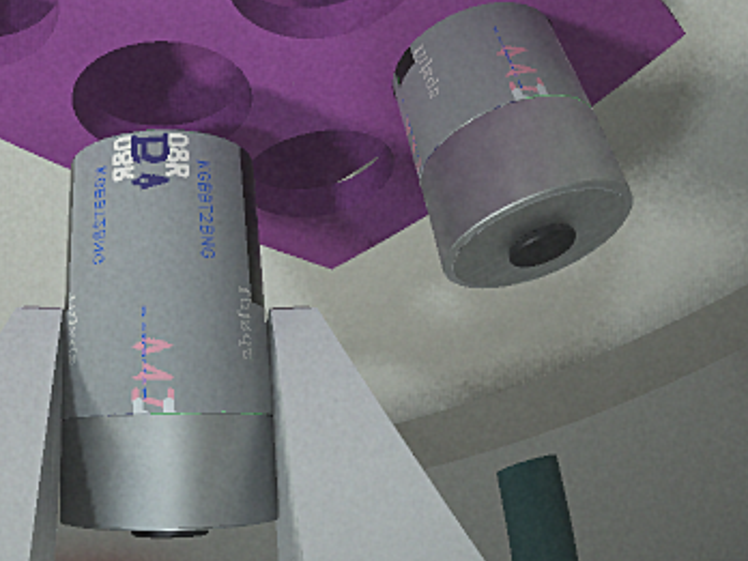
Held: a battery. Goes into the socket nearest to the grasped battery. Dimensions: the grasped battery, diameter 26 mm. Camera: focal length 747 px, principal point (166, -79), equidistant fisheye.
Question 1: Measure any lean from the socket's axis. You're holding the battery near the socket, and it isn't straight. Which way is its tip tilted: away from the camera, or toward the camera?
toward
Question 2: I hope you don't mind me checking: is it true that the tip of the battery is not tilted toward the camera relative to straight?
No
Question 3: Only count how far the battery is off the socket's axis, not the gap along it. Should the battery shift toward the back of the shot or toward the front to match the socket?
Toward the front
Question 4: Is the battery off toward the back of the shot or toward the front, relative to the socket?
Toward the back
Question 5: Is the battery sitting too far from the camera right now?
Yes
